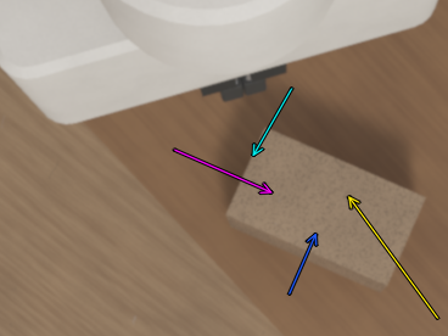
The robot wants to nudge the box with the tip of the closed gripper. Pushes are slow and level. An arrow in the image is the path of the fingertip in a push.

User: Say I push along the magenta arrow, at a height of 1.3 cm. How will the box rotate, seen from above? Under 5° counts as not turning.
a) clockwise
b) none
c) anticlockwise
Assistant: b
